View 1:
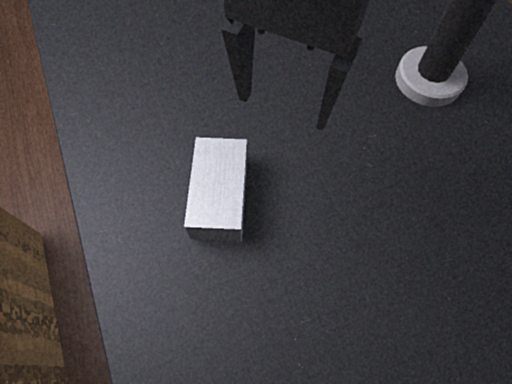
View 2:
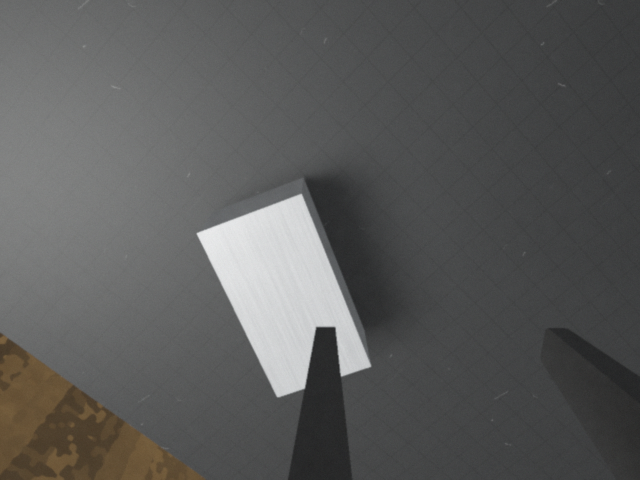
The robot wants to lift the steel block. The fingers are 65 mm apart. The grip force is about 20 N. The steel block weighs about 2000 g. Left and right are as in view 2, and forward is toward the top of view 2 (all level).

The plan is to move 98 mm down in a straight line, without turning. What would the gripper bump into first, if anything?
Nothing
